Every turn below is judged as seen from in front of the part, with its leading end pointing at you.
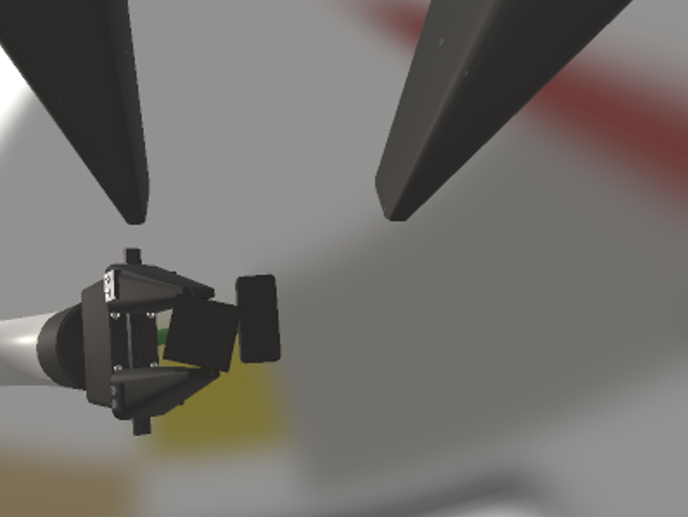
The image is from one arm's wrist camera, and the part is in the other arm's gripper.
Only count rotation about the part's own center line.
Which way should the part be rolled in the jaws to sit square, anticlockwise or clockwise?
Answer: anticlockwise
